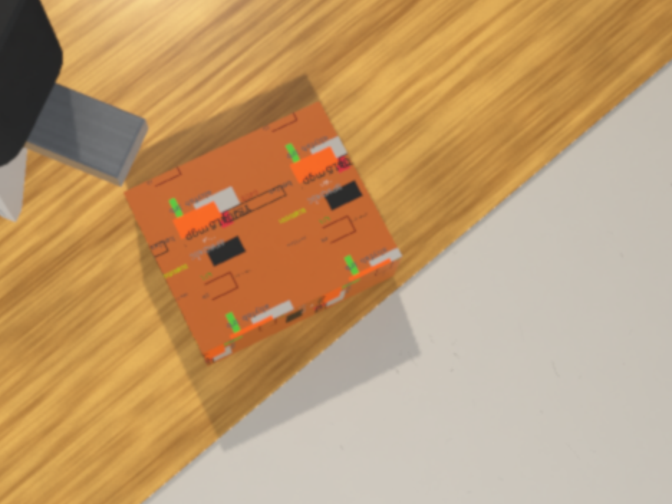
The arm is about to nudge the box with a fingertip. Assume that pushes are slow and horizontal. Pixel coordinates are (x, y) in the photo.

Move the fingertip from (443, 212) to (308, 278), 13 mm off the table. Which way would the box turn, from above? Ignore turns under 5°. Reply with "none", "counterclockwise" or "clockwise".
clockwise
